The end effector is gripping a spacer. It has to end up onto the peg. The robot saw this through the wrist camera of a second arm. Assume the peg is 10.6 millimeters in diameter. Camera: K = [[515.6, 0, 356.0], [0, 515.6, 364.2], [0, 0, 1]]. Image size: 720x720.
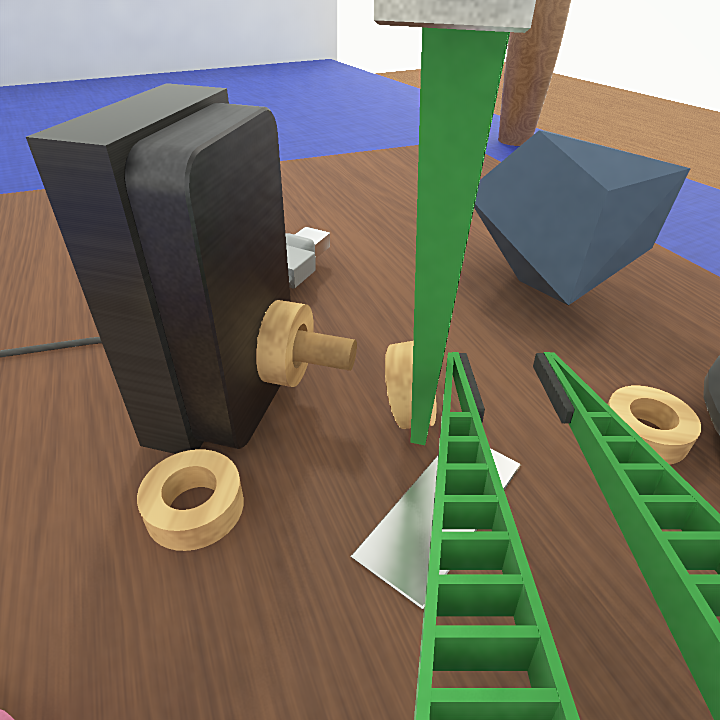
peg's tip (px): (352, 355)
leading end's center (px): (397, 386)
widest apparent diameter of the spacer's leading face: 85 px
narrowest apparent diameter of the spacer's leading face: 21 px
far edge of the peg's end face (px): (355, 356)
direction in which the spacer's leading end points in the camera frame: [-0.94, 0.15, 0.31]
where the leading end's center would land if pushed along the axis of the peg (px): (350, 377)

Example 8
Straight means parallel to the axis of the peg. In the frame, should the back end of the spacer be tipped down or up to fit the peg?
down

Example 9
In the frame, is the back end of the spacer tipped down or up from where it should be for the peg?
up

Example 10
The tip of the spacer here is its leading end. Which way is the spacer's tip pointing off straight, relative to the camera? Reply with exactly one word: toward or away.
away

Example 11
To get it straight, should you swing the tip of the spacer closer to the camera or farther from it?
closer

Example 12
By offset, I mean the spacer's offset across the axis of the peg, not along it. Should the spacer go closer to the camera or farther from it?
Closer
